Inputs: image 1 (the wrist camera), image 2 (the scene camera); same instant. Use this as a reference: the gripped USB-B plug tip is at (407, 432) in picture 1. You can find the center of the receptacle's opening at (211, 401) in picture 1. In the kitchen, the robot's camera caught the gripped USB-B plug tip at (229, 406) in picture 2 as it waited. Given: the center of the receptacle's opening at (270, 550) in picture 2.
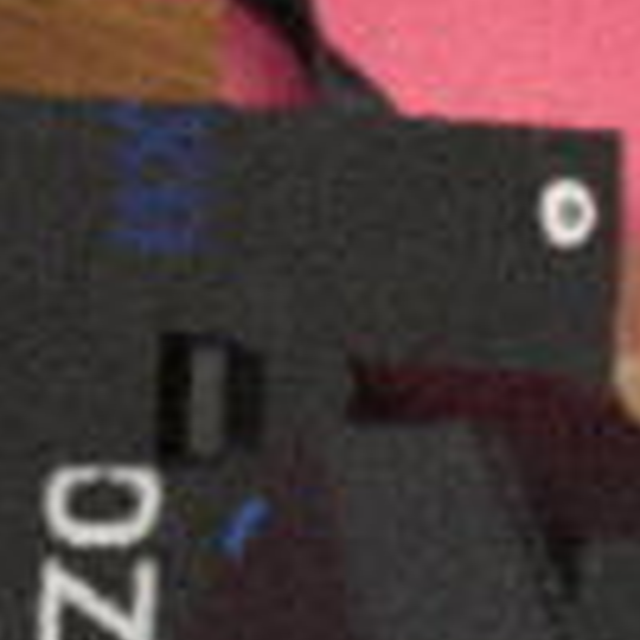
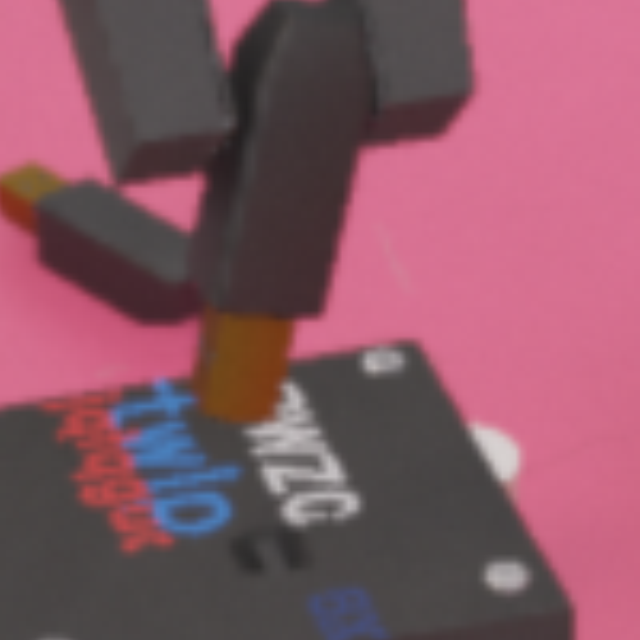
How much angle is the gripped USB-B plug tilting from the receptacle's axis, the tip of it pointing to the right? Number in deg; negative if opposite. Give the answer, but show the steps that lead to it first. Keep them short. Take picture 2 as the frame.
Tip at (229, 406)
30 mm back along its center line: (290, 124)
If it were straight, that would be at (221, 139)
The difference has a component of 69.7 px to the right
At about 10.46 px/mm, that's 69.7 / 10.46 = 6.7 mm
Its rear end leans asin(6.7 / 30) = 13° that way, so its tip points to the left
=> -13
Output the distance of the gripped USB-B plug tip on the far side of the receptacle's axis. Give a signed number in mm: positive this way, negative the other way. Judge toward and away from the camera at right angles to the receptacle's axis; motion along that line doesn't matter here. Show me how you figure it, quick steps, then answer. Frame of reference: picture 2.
Picture 2: tip at (229, 406), receptacle at (270, 550)
Picture 1: tip at (407, 432), receptacle at (211, 401)
Let g be the gap along the axis, d the offset away from picture 2's camera, and s the offset to the right in picture 2
s ≈ -3.7 mm
In picture 2 it looks 14.3 mm out along the axis: 0.83 g + 0.56 d = 14.3
In picture 1 it looks -0.8 mm across the axis (down is positive): 1.0 d - 0.08 s = -0.8
Solving: g = 18.0 mm, d = -1.1 mm
=> -1.1
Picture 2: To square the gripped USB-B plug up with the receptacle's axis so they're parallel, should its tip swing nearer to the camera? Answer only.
No
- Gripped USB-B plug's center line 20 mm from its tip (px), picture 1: (508, 512)
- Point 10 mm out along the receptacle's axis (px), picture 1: (285, 418)
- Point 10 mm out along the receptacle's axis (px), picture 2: (268, 467)
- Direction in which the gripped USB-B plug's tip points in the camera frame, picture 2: [-0.20, 0.90, 0.39]
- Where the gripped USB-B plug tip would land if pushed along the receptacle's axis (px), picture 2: (233, 557)
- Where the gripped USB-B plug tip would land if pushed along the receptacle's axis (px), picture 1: (265, 401)
